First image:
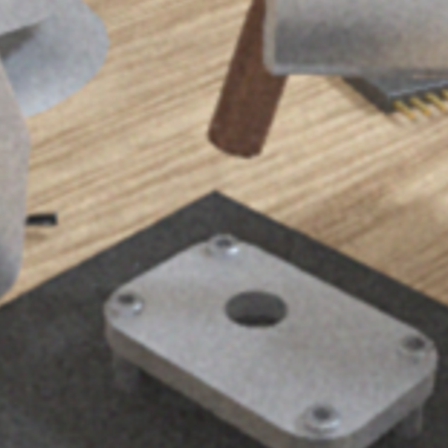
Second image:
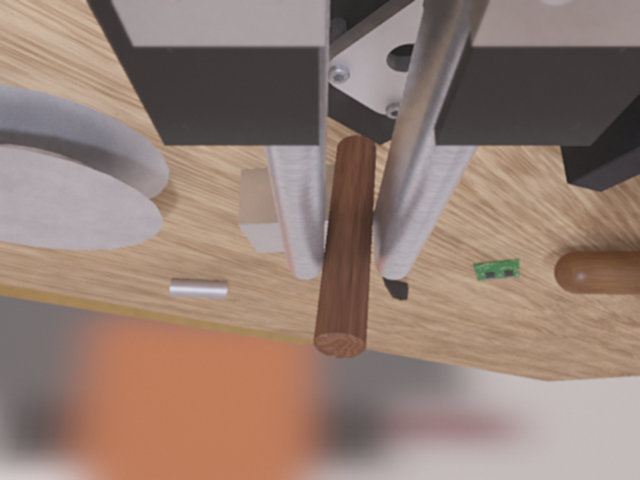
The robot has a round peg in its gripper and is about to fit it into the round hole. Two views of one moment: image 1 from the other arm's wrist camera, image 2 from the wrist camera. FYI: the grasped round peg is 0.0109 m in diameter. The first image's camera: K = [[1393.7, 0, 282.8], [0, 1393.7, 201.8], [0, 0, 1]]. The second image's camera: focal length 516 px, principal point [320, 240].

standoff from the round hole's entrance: 26 mm
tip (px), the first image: [233, 146]
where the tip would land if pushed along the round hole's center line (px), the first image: [230, 264]

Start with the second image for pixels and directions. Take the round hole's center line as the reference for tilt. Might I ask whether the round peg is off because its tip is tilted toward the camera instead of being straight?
No

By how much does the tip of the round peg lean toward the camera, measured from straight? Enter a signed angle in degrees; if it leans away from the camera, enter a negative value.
-17°
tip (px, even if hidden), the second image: [356, 148]
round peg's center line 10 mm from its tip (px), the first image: [249, 98]
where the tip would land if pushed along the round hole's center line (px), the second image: [354, 69]

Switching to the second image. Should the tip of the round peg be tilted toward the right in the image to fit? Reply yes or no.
no

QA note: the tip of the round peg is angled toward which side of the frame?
Right
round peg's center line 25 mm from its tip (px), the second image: [350, 218]

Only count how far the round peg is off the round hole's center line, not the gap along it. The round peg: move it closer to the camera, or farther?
Closer
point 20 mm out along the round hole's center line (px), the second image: [411, 118]
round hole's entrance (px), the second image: [407, 58]
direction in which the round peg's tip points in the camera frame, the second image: [0.10, -0.79, 0.60]
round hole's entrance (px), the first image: [256, 309]
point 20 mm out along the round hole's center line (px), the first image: [259, 218]
